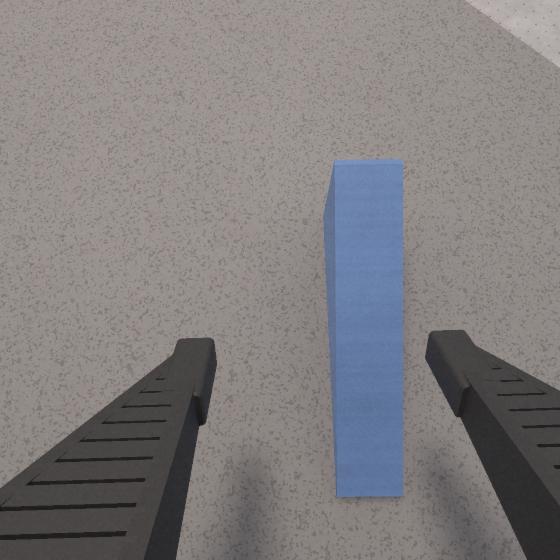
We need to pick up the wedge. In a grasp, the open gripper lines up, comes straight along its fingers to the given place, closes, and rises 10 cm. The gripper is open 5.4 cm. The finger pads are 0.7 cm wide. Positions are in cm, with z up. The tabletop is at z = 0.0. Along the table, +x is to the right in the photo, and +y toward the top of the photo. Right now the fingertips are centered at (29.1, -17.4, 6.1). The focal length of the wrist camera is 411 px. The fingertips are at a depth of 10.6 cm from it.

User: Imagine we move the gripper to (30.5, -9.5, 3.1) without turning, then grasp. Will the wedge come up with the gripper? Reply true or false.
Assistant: true
